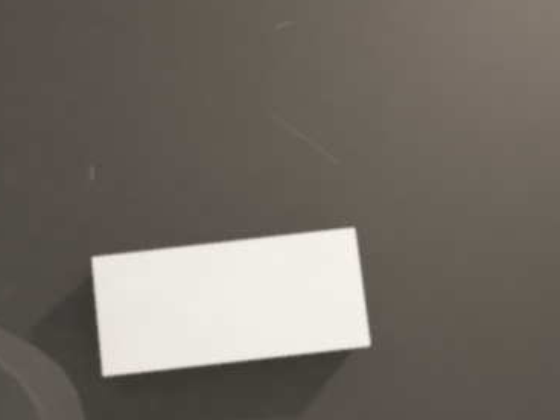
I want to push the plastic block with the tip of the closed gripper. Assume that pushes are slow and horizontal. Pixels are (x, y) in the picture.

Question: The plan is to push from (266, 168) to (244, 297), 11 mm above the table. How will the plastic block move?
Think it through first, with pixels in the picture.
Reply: In the picture, it goes mostly down.
The center of mass is at (229, 302).
The push's line passes right of the center of mass.
Pushing down, right of the center of mass, turns it clockwise.
Answer: It slides, and turns clockwise by about 20° (seen from above).
